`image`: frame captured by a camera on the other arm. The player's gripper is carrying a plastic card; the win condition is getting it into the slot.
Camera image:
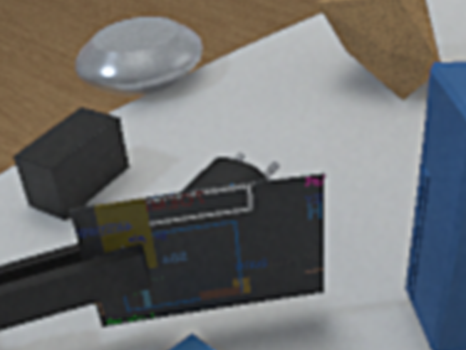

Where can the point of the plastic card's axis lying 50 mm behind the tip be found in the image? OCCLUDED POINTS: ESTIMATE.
x=185, y=256

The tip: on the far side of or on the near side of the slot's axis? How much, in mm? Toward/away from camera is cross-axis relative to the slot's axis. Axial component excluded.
Can't tell exactly from this view: probably between 2 mm to the near side and 11 mm to the far side. I'd look again from closer, or from another side.

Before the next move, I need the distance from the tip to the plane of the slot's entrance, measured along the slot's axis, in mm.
31 mm

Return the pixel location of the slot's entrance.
x=416, y=238

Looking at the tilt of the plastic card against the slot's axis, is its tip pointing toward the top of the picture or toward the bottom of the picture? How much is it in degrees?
0 degrees

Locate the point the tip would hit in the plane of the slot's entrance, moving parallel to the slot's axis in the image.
x=407, y=225

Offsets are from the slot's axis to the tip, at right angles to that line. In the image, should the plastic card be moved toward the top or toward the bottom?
Bottom

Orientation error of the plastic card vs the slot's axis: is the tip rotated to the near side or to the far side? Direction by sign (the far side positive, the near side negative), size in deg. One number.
0

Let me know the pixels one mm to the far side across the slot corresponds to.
0.8

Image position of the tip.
x=324, y=236

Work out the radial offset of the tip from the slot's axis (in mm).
10 mm
